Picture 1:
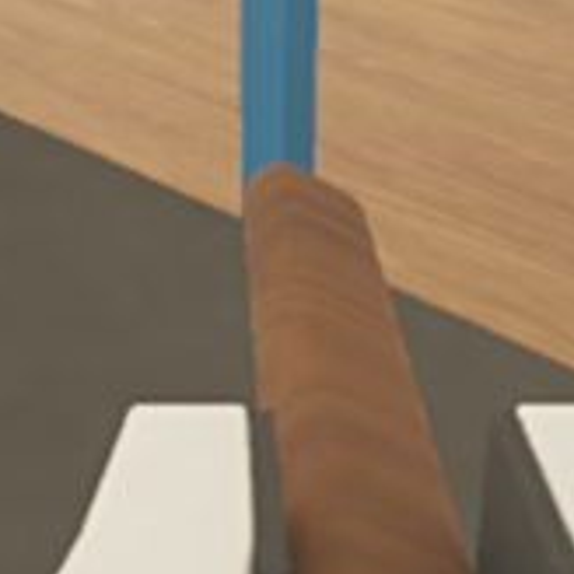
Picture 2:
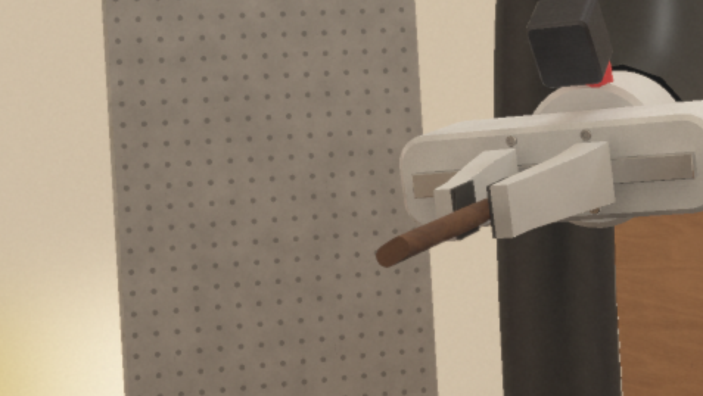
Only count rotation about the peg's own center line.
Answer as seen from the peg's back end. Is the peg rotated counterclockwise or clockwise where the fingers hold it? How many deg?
28° clockwise

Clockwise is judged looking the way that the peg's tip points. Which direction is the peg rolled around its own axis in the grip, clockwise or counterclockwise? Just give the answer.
Clockwise
